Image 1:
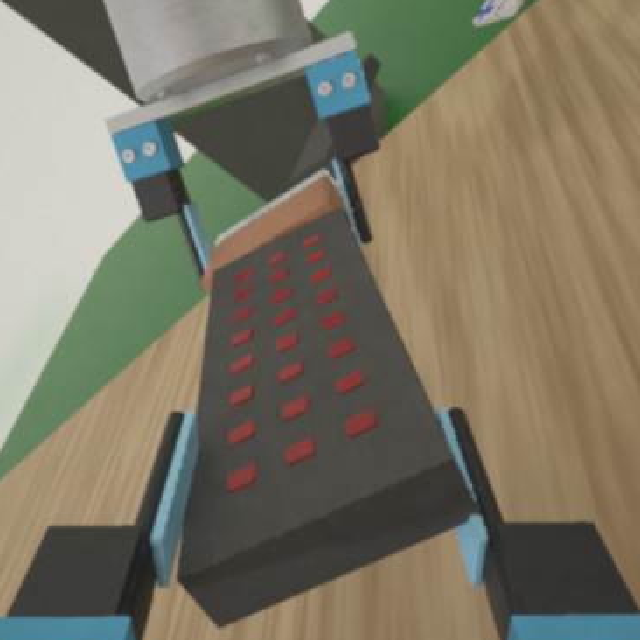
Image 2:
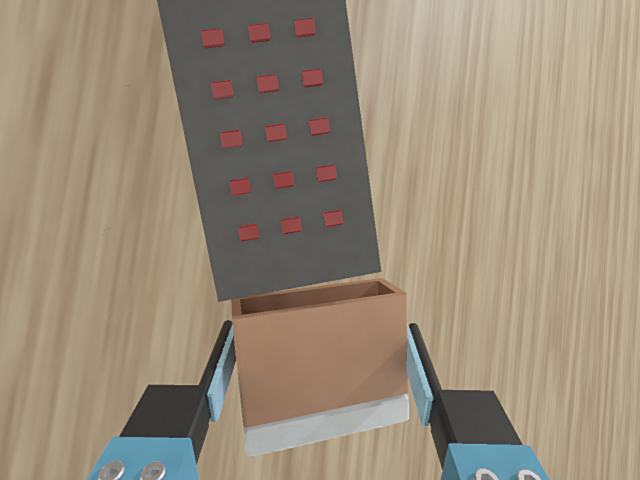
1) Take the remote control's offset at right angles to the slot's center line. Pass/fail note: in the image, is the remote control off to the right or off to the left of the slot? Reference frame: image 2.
Off to the left
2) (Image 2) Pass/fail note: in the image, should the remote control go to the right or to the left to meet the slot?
To the right
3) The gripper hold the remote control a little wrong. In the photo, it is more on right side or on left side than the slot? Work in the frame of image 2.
Left side
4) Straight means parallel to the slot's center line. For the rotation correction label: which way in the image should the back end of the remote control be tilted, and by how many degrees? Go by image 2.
Right, 5°
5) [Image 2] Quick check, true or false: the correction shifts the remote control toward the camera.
False
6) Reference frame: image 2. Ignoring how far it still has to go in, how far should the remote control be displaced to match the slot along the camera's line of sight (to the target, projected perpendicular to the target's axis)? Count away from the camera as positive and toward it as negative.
+5.1 mm
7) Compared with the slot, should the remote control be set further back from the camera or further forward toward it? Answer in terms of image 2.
Further back
